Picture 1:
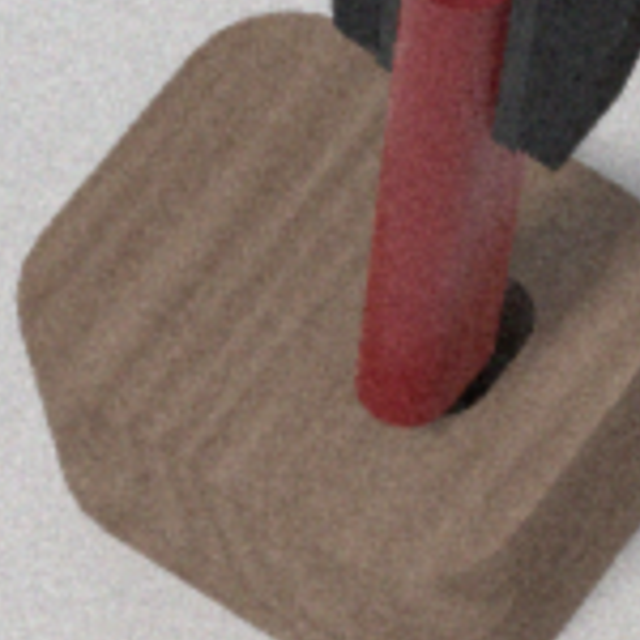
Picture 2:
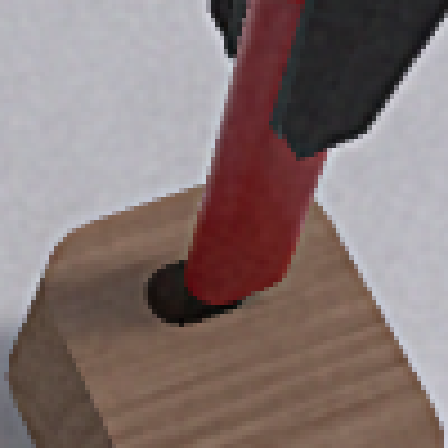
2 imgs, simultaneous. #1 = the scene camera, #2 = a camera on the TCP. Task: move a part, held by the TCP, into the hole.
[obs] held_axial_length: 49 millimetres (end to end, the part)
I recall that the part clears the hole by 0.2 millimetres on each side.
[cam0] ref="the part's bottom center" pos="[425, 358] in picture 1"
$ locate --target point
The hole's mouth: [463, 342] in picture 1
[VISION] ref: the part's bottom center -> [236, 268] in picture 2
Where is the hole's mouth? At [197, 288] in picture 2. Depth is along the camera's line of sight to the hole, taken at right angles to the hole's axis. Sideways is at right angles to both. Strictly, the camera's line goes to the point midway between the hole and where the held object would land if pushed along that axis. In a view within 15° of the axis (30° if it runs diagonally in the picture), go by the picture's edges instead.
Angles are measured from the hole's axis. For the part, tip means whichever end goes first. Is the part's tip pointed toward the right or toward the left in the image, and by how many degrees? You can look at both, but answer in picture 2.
Toward the right, 7°

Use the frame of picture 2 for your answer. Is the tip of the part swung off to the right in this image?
Yes.

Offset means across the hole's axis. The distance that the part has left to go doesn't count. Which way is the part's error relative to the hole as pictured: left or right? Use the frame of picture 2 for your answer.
Right

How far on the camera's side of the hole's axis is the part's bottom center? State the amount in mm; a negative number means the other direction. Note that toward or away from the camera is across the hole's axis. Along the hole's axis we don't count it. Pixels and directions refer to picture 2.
-2.5

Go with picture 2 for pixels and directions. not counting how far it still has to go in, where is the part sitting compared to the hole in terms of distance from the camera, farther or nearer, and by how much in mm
farther, 2.5 mm
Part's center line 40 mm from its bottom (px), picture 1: [475, 23]
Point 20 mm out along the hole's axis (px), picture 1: [446, 194]
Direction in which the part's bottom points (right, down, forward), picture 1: [-0.15, 0.50, 0.85]
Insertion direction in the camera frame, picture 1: [-0.03, 0.47, 0.88]
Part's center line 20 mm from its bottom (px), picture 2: [268, 161]
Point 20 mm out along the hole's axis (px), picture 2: [253, 194]
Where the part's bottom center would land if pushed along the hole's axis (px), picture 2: [228, 281]
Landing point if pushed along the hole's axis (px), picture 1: [428, 379]

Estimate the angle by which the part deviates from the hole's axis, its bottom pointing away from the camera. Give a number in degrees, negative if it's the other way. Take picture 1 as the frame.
-1

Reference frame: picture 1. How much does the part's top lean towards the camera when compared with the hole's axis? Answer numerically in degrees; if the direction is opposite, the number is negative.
-1

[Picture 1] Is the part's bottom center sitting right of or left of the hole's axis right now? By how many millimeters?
Left, 2.5 mm

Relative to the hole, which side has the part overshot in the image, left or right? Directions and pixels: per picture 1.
Left
